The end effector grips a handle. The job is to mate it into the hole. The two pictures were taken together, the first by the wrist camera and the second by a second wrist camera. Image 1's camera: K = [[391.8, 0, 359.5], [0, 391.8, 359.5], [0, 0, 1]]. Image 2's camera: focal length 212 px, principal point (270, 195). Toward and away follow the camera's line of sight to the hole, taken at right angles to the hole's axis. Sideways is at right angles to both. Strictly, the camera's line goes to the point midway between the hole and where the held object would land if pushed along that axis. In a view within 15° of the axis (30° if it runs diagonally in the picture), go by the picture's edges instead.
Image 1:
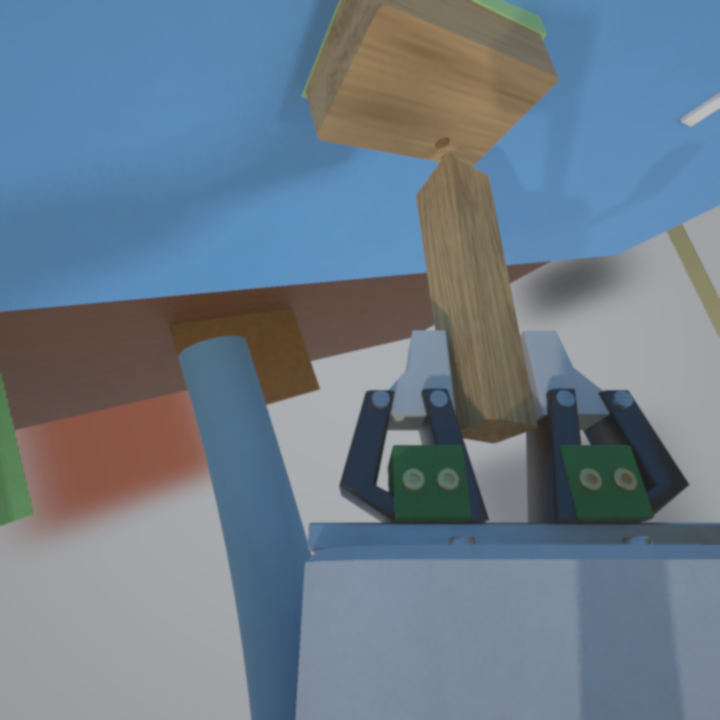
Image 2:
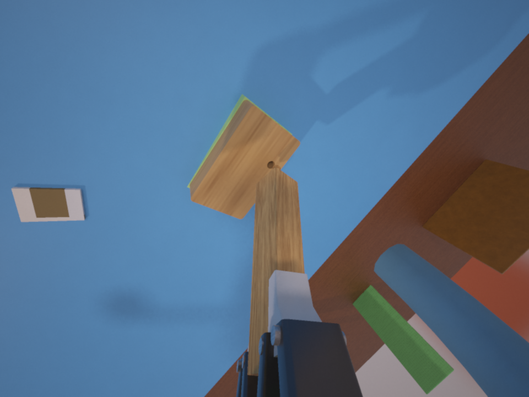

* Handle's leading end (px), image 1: (446, 159)
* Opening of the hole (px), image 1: (442, 143)
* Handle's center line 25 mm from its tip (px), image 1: (453, 198)
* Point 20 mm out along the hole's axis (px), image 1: (456, 184)
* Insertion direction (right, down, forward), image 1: [-0.24, -0.95, 0.19]
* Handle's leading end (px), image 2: (276, 167)
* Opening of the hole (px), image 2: (271, 164)
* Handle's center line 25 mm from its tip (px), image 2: (276, 190)
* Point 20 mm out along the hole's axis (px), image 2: (280, 177)
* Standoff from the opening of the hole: 6 mm
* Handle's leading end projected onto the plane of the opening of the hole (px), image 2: (273, 164)
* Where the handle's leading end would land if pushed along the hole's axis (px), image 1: (442, 146)
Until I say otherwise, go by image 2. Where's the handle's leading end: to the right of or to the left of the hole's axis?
Right
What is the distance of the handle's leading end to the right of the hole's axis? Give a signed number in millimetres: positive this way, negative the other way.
+2
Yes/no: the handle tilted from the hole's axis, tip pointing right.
Yes
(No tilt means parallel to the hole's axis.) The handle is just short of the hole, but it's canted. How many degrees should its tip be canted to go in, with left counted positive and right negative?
+22°
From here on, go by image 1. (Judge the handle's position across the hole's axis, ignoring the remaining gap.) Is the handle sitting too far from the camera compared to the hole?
Yes
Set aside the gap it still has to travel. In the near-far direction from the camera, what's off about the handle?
It's too far from the camera.
